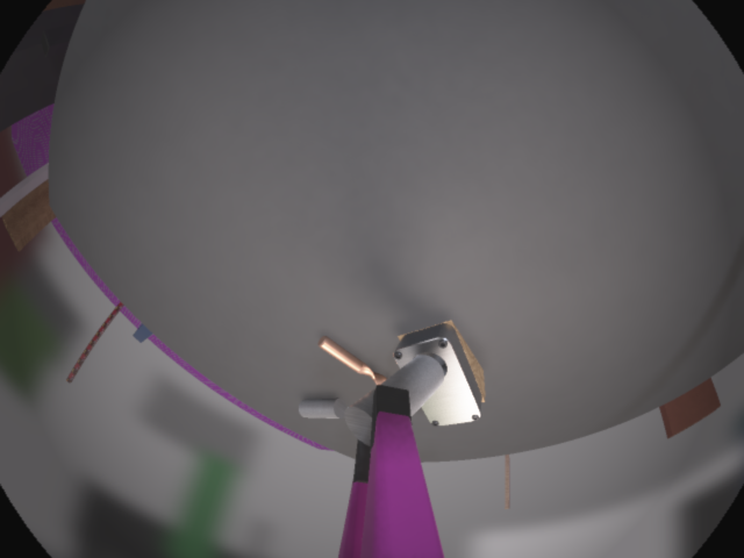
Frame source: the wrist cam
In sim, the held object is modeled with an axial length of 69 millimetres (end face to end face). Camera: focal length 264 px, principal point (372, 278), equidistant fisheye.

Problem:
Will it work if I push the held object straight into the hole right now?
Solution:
No. Tilt the held object's tail end 18.7 degrees to the right, pivoting on its tip. Move the held object 0.6 cm away from the viewer. Then push it straight in.
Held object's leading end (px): (426, 372)
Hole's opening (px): (429, 367)
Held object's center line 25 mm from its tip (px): (407, 389)
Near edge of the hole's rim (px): (433, 353)
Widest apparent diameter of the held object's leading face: 38 px
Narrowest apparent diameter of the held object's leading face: 29 px
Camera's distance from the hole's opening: 21.0 cm
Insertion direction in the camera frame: [0.38, -0.33, 0.87]
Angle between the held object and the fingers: 37.8 degrees
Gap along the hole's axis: 1.3 cm
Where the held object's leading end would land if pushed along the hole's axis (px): (430, 361)
